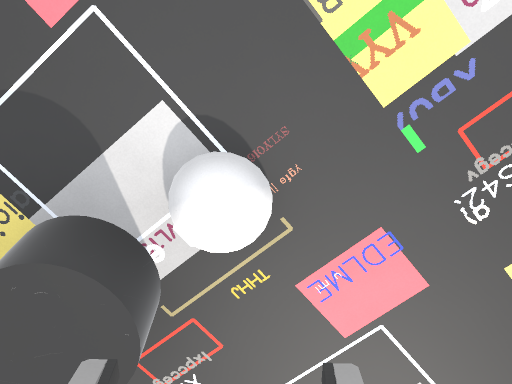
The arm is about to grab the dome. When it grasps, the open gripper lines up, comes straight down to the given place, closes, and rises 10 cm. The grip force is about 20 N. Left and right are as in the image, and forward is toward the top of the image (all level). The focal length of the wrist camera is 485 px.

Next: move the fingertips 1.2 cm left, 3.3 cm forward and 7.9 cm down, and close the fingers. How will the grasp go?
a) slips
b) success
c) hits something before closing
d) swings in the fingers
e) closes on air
e

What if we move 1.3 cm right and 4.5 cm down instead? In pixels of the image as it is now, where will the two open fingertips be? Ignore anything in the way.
(197, 268) and (347, 270)

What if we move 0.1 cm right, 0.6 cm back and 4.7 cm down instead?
(162, 279) and (308, 282)
